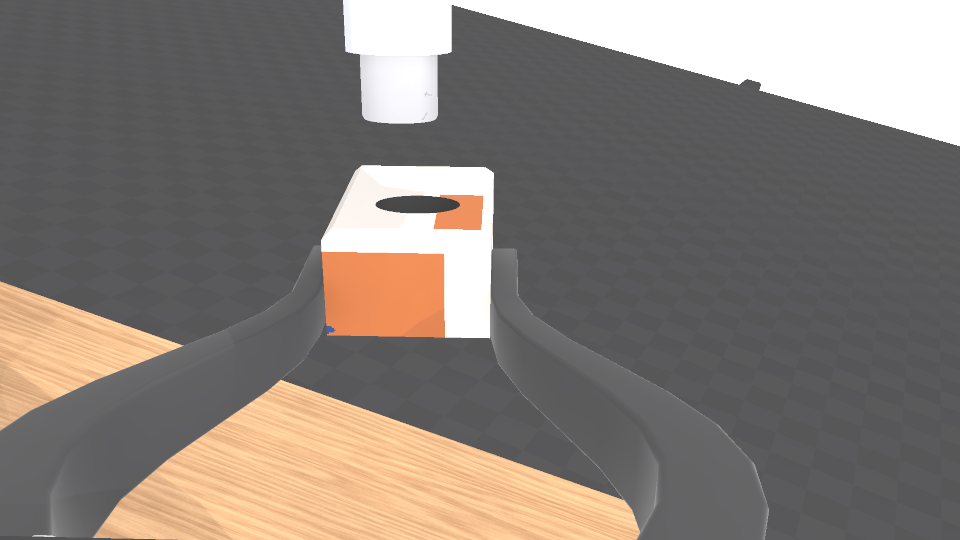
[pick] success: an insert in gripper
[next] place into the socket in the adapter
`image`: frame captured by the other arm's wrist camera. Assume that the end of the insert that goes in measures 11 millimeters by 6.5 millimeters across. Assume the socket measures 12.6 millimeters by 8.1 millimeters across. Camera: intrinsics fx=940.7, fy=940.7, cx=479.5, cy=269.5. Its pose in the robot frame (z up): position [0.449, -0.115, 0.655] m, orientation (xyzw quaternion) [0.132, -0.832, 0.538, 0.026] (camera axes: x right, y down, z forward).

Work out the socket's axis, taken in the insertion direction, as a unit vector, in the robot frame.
[-0.18, 0.00, -0.98]

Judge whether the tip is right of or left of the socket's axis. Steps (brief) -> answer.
Tip at (400, 118), socket at (417, 204)
Gap along the axis ≈ 12.3 mm
Pushed straight in, it lands at (402, 198)
Its miss has a component of 15.3 px left
Scale that way ≈ 6.71 px/mm
Offset = 15.3 / 6.71 = 2.3 mm
So: Left

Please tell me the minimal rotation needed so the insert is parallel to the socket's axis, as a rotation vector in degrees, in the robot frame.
[0, 0, 0]

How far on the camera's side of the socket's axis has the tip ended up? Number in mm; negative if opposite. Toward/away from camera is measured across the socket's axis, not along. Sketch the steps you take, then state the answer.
Tip at (400, 118), socket at (417, 204)
Gap along the axis ≈ 12.3 mm
Pushed straight in, it lands at (402, 198)
Its miss has a component of 6.2 px away from the camera
Scale that way ≈ 2.19 px/mm
Offset = 6.2 / 2.19 = 2.8 mm
So: -2.8

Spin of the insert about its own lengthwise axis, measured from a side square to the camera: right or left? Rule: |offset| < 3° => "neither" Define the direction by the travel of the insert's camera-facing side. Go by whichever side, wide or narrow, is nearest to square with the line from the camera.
Left

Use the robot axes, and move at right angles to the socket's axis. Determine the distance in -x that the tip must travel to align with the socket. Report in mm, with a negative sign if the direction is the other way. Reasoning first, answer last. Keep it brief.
Move right ≈ 2.3 mm, along [-0.95, -0.27, 0.18]
Move away from the camera ≈ -2.8 mm, along [0.26, -0.96, -0.05]
x: 2.3 × -0.95 + -2.8 × 0.26 = -2.9 mm
So: +2.9

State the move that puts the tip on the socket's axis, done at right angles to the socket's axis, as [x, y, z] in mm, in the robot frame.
[-2.9, 2.1, 0.5]
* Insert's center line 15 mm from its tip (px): (397, 12)
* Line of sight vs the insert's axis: 76°
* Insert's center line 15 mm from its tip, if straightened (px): (397, 12)
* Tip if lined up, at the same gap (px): (416, 123)
